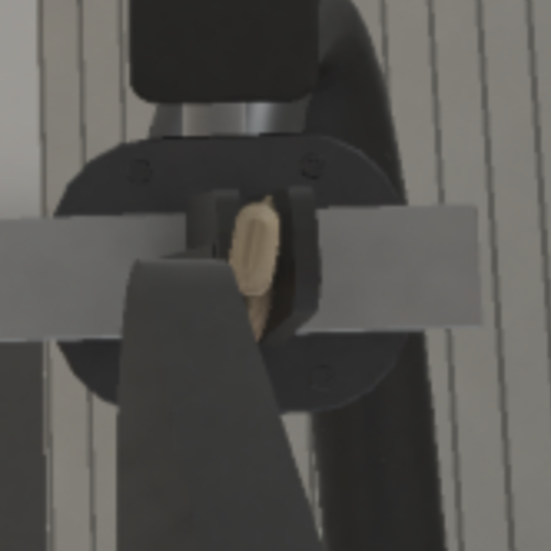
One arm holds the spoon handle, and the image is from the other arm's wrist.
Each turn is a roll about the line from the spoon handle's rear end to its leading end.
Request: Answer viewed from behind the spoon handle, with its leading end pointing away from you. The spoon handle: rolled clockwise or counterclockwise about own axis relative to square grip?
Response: counterclockwise

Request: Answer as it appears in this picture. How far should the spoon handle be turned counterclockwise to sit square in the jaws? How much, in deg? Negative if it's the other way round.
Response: 12.0

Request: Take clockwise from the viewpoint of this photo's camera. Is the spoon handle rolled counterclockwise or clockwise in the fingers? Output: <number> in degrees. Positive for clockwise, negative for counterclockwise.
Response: 12.0

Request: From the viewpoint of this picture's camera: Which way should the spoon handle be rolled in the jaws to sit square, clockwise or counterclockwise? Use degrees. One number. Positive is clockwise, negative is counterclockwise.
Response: -12.0
